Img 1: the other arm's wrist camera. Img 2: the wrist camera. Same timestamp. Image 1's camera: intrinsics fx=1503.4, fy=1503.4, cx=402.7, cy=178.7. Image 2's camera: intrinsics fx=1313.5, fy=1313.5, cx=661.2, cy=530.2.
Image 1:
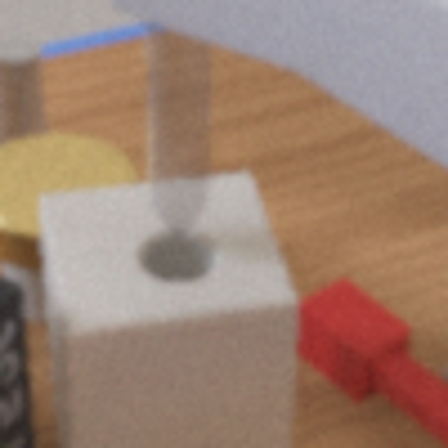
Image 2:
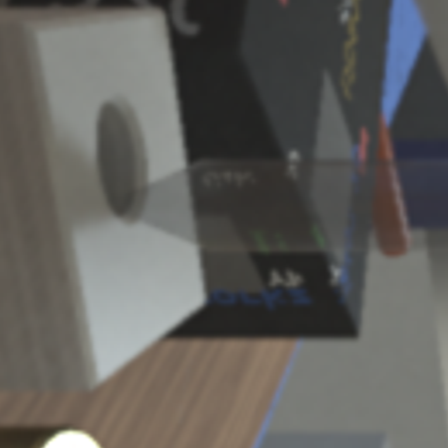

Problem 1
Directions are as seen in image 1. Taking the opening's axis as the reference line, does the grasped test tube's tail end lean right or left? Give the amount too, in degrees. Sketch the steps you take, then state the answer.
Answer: Tip at [179, 235]
30 mm back along its center line: [178, 85]
If it were straight, that would be at [178, 85]
The difference has a component of 0.0 px right
At about 6.48 px/mm, that's 0.0 / 6.48 = 0.0 mm
Its tail end leans asin(0.0 / 30) = 0° that way
So: 0°

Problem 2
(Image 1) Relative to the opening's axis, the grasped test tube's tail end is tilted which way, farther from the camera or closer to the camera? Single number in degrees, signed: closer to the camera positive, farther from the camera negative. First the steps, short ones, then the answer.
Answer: If it were straight, the grasped test tube would be seen about 52° from end-on
It's seen about 52° from end-on
Its tail end leans 52 - 52 = 0°
So: 0

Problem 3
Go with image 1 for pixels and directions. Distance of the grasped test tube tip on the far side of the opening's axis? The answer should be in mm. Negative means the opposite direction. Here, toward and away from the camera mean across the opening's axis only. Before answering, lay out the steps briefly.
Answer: Image 1: tip at [179, 235], opening at [178, 255]
Image 2: tip at [128, 205], opening at [123, 159]
Let g be the gap along the axis, d the offset away from image 1's camera, and s the offset to the right in image 1
s ≈ 0.1 mm
In image 1 it looks 3.2 mm out along the axis: 0.78 g + 0.63 d = 3.2
In image 2 it looks 4.9 mm across the axis (down is positive): 1.0 d - 0.04 s = 4.9
Solving: g = 0.1 mm, d = 4.9 mm
So: 4.9
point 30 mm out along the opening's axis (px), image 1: [178, 103]
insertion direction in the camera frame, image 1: [-0.08, 0.81, 0.58]
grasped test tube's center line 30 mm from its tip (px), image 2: [397, 205]
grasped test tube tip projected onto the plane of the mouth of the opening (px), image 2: [127, 205]
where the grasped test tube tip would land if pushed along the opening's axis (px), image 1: [179, 236]

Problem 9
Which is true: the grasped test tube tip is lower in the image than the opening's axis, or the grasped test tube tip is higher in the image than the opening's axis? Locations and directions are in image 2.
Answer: lower

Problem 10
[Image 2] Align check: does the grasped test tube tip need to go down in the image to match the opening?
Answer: no
